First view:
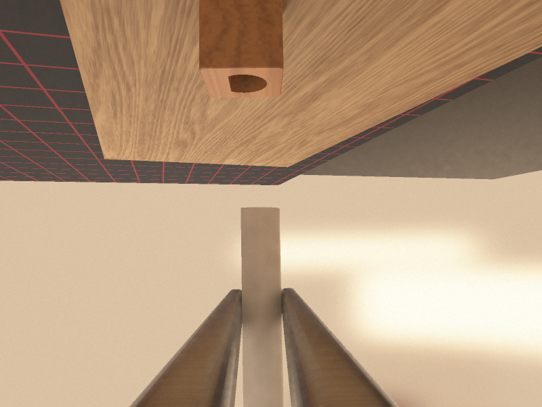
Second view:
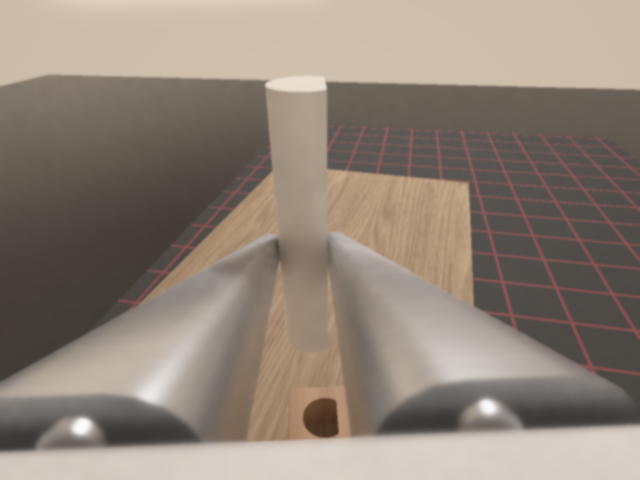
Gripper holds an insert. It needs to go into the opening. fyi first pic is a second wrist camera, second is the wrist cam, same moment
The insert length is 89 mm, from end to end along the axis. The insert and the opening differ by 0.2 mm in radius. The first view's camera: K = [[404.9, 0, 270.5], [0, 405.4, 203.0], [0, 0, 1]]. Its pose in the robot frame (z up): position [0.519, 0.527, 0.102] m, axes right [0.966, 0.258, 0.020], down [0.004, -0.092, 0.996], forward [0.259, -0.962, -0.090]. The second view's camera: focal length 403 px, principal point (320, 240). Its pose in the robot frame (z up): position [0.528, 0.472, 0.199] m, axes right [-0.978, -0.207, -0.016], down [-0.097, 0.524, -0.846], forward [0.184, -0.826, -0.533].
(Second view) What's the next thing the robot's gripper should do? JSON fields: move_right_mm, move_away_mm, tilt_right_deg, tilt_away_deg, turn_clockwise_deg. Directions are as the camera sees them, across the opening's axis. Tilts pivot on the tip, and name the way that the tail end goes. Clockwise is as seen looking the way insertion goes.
{"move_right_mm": 4.3, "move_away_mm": 0.4, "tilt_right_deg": 0, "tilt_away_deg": 0, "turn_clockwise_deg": 0}
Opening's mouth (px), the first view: (243, 84)
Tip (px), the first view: (255, 209)
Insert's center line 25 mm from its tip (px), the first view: (256, 270)
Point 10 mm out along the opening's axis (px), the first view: (243, 107)
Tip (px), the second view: (312, 332)
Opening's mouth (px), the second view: (324, 417)
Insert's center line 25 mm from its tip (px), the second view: (310, 279)
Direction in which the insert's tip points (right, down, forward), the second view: [0.02, 0.85, 0.53]
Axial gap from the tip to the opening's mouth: 5.28 cm
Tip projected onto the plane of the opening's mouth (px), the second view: (315, 418)
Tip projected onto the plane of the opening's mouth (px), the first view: (253, 83)
